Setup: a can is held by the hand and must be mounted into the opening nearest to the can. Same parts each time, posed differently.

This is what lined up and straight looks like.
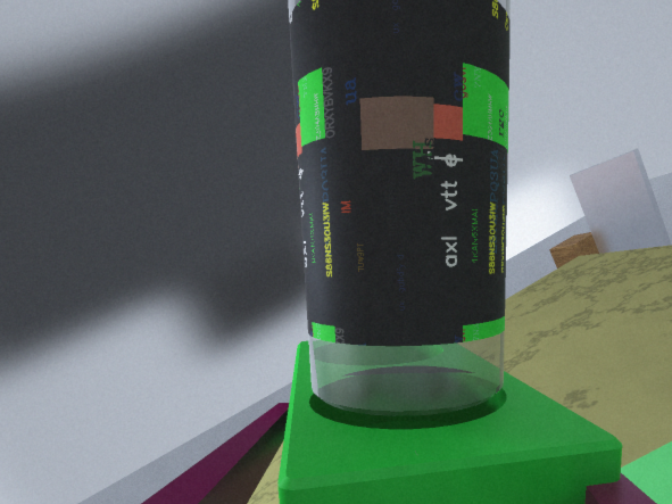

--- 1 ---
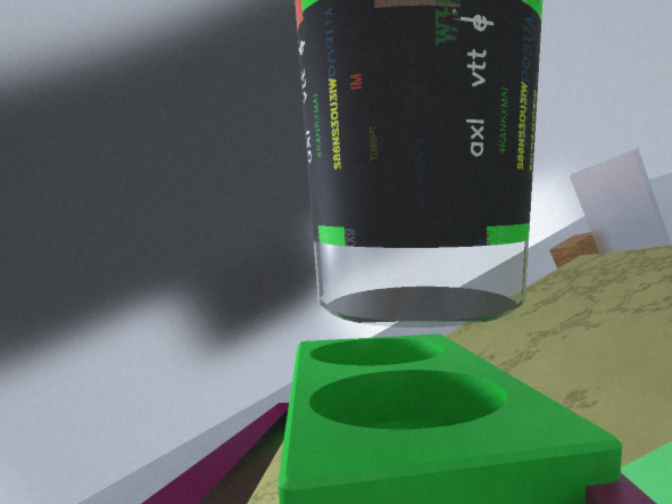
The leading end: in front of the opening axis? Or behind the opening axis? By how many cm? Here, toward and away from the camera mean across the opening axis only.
In front, 0.5 cm

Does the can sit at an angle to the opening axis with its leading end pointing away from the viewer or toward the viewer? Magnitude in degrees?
Away, 6°

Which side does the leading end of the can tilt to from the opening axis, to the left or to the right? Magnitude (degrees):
0°

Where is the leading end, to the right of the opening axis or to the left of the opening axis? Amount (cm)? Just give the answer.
Right, 0.4 cm

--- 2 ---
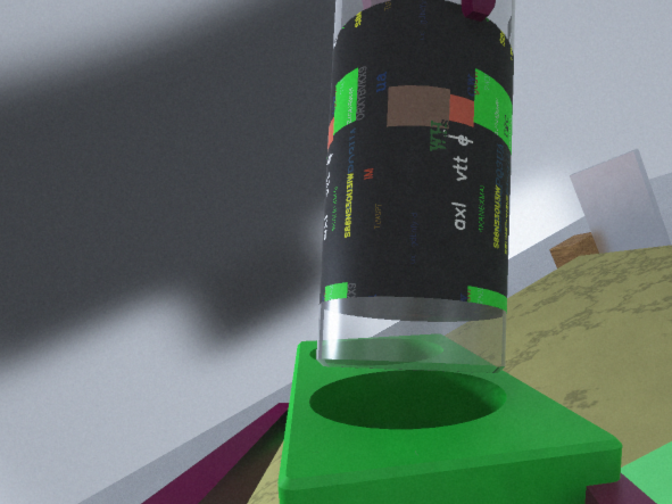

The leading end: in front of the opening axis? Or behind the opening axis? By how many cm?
Behind, 0.3 cm

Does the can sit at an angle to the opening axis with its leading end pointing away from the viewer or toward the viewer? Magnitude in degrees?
Toward, 14°

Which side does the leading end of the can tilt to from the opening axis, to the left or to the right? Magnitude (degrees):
Left, 4°

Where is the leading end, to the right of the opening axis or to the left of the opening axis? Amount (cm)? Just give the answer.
Right, 0.1 cm
